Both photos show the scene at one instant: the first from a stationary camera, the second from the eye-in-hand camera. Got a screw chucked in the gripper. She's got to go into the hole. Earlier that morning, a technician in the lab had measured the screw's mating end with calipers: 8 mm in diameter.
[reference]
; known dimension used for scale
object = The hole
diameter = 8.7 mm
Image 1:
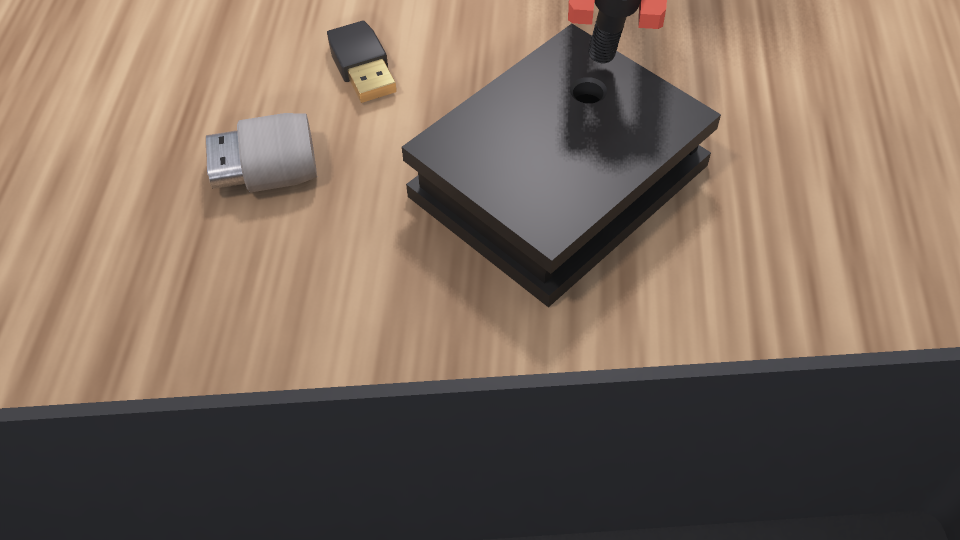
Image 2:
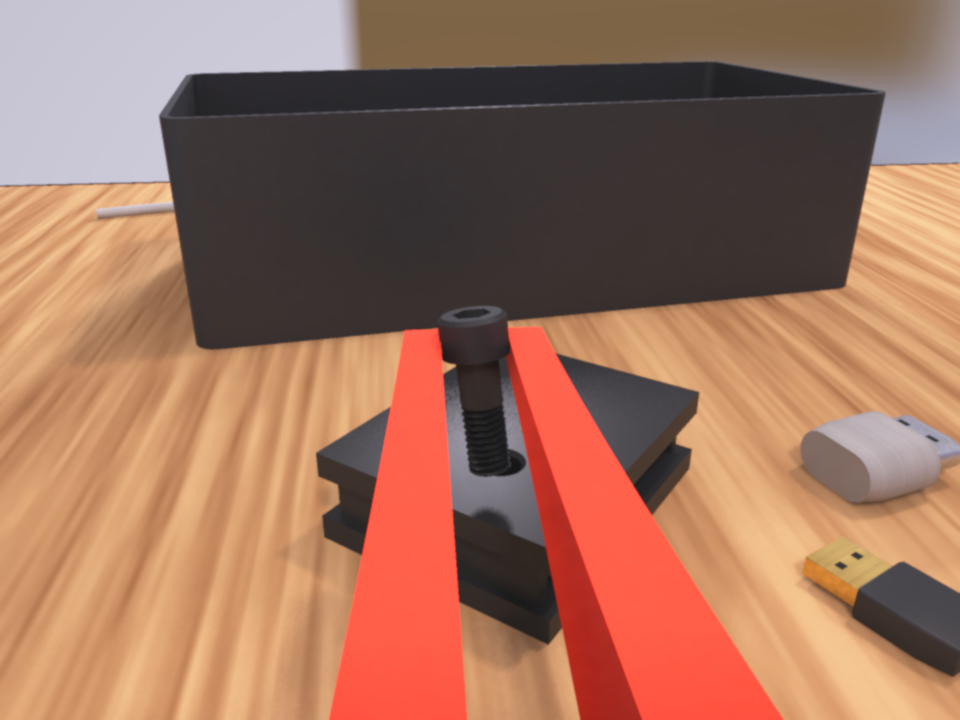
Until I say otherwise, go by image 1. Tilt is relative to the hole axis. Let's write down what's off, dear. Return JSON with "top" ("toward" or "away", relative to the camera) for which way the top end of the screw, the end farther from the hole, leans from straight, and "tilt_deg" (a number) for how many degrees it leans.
{"top": "toward", "tilt_deg": 9}

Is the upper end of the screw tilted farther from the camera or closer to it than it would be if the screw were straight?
closer

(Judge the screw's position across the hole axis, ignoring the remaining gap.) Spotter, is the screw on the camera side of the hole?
No

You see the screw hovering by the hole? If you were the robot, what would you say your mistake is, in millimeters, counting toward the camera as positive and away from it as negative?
-10 mm

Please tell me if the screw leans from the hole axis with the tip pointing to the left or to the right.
left

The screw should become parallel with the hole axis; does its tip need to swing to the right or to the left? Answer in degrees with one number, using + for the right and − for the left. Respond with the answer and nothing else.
6

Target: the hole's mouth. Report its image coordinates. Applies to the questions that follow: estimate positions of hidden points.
(588, 90)

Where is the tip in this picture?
(601, 53)

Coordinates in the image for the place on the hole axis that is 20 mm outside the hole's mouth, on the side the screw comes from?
(593, 35)

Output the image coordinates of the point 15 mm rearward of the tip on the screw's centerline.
(611, 18)

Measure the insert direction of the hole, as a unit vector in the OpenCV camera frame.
[0.02, 0.58, 0.81]

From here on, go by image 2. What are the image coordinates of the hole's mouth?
(499, 461)

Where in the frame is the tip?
(489, 468)

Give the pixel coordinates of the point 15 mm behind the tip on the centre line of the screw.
(480, 392)

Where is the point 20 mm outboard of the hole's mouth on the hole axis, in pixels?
(500, 372)

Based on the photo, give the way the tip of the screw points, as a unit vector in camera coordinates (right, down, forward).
[0.11, 0.95, 0.29]

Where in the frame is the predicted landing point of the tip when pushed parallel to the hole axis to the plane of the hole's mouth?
(489, 491)

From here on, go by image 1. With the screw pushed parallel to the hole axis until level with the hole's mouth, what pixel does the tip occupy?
(600, 66)
